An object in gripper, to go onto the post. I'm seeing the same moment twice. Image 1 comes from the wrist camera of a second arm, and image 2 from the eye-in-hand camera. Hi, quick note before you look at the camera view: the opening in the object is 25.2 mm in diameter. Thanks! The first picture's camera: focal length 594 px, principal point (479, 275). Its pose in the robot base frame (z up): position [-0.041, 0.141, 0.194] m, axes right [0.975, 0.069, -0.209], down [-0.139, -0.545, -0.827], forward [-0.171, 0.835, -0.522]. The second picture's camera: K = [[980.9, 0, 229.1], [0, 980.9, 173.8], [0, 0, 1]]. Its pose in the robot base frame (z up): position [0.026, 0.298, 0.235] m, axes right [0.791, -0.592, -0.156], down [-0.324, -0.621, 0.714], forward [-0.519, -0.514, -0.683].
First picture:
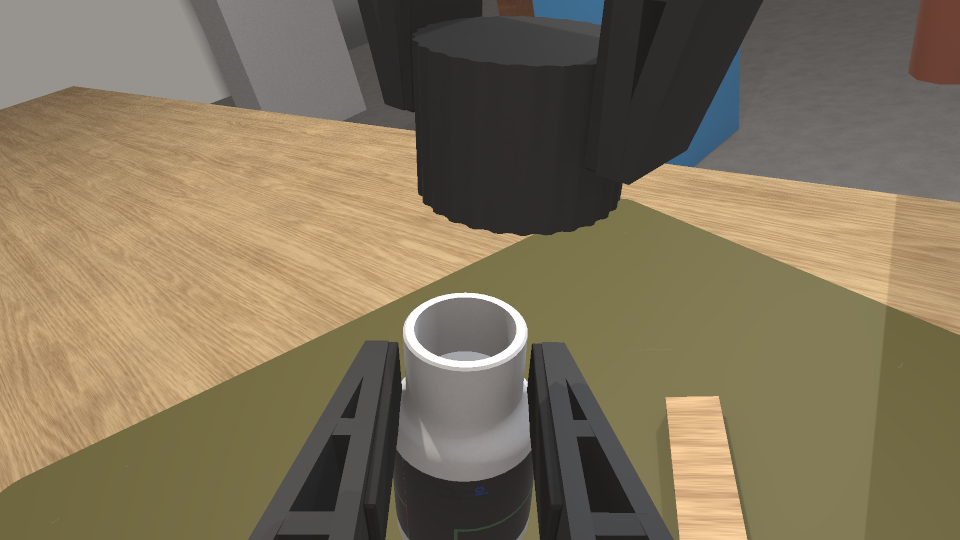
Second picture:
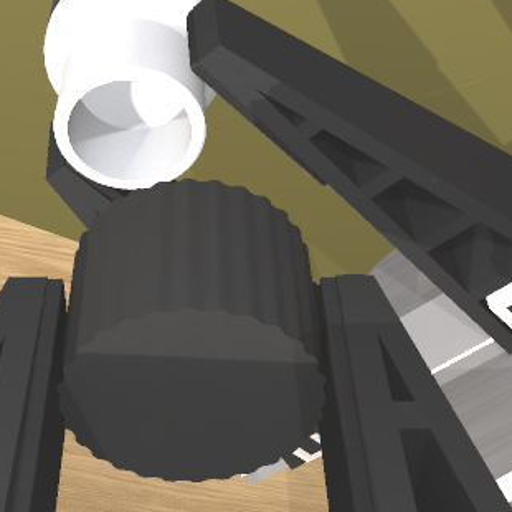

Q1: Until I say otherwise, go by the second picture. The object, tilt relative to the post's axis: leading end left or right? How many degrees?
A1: 0°
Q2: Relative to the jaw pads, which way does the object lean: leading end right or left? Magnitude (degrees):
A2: 0°
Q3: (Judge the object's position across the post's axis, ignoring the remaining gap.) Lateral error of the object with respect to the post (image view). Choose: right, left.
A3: Right
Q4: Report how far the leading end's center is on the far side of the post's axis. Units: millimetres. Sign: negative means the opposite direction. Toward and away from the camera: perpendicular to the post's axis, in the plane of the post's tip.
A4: -1.4
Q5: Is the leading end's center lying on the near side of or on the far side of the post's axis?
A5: near side
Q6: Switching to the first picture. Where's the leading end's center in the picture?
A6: (518, 186)
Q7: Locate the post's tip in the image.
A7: (465, 327)
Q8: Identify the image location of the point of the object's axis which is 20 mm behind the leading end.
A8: (526, 52)
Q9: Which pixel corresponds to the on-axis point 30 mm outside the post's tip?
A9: (467, 183)
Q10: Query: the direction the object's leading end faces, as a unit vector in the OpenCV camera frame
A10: [-0.02, 0.84, 0.55]
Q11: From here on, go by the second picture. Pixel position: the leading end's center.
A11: (192, 270)
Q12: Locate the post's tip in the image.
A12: (129, 132)
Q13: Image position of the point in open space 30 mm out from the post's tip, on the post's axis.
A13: (119, 262)
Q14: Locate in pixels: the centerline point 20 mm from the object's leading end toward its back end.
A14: (192, 389)
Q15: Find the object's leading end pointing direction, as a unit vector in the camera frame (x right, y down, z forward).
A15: [-0.03, -0.62, 0.78]
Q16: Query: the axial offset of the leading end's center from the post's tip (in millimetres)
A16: 32.4 mm
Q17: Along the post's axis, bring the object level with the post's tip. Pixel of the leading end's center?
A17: (192, 127)
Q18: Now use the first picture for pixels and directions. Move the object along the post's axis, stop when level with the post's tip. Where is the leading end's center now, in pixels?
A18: (507, 347)
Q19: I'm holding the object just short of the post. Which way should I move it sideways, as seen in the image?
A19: Left.
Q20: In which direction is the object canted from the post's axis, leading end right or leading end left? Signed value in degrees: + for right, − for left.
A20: 0
